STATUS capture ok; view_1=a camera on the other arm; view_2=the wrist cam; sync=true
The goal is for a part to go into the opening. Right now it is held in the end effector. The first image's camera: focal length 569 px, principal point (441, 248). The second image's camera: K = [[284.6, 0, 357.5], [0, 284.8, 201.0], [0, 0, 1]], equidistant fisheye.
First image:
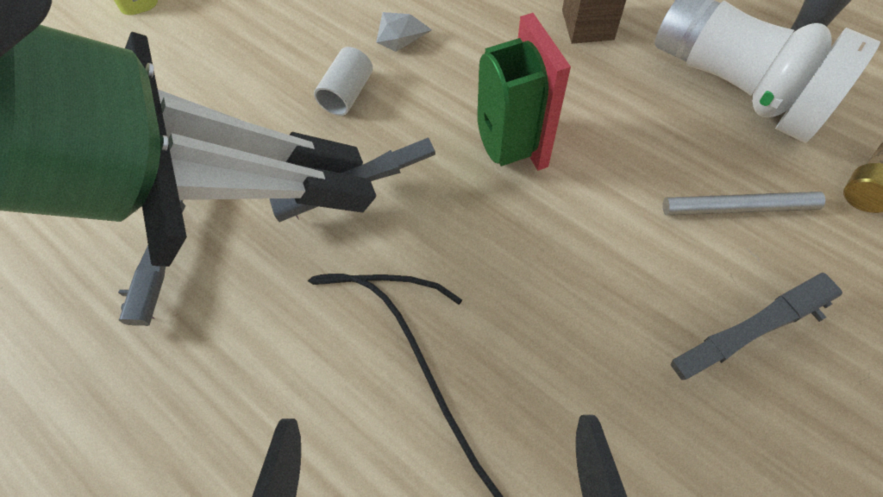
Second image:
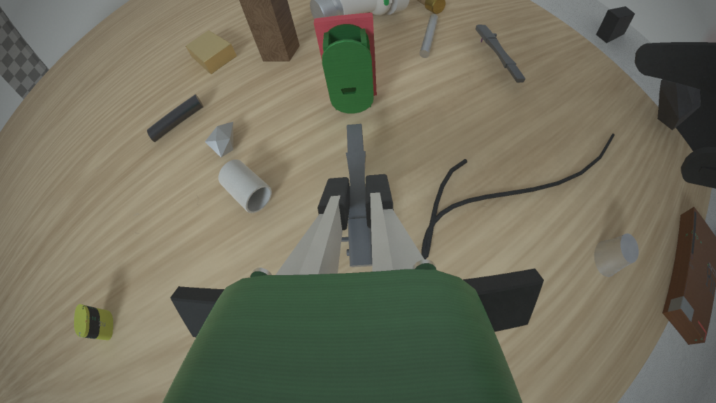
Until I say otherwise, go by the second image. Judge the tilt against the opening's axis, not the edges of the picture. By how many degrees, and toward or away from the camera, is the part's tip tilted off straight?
6 degrees, toward the camera.

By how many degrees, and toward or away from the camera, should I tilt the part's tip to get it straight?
6 degrees, away from the camera.

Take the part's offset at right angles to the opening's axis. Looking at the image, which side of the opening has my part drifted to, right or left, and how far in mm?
Right, 2 mm

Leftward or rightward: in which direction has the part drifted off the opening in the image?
Rightward

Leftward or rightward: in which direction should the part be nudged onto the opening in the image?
Leftward
